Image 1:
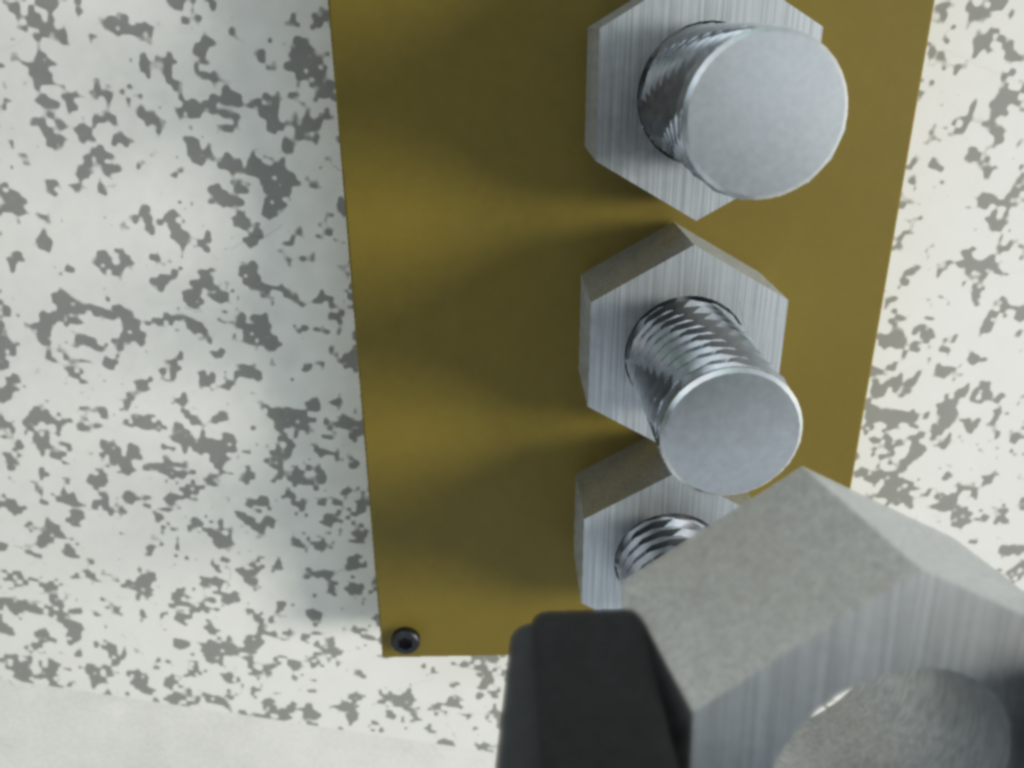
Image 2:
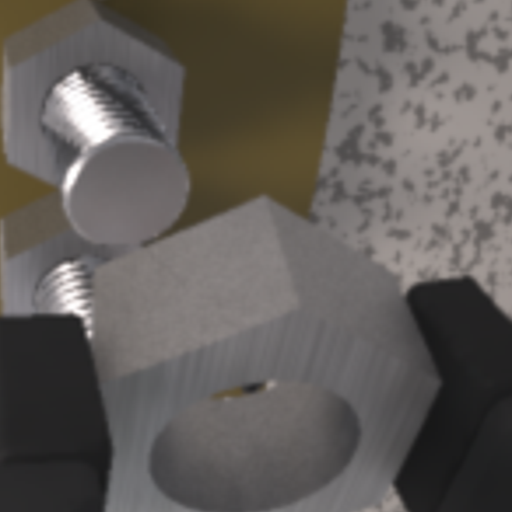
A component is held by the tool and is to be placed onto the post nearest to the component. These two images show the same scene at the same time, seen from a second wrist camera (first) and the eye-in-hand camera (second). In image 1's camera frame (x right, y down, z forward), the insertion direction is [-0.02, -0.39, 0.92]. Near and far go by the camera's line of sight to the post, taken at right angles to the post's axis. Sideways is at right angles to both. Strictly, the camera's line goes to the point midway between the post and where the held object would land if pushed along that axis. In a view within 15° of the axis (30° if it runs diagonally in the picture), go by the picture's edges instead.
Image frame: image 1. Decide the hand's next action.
Tilt the component's rear end 9 degrees left, pivoting on its leading end. Shift the component 5.3 mm right. Then guide it straight on.
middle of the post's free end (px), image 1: (732, 435)
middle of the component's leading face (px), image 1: (784, 642)
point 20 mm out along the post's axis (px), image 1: (778, 515)
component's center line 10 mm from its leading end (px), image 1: (840, 715)
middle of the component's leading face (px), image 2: (234, 335)
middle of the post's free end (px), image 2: (128, 195)
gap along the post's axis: 37.4 mm
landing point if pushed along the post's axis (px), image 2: (158, 177)
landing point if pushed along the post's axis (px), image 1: (697, 455)

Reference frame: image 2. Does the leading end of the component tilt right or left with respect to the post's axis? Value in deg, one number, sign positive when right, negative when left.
+9

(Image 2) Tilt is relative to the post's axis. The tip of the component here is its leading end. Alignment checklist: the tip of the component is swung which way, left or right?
right
